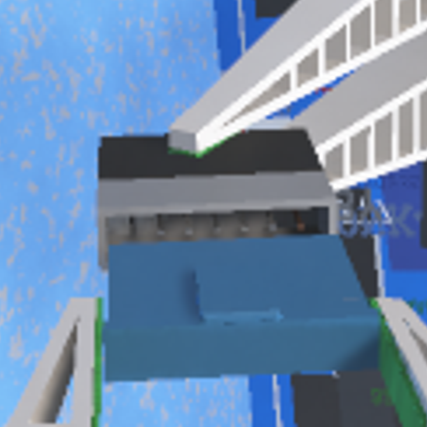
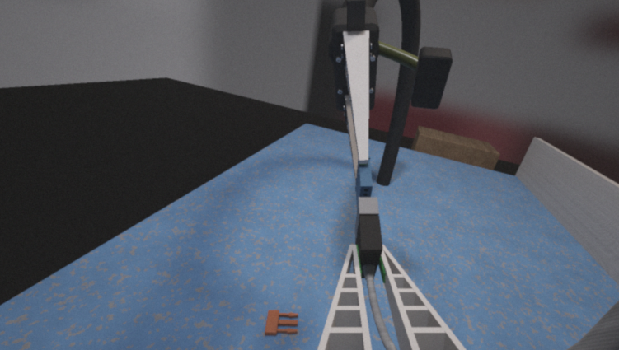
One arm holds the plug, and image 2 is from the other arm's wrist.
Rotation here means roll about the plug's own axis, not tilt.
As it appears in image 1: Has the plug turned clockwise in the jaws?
no

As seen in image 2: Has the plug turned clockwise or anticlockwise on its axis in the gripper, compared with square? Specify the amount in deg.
3° clockwise
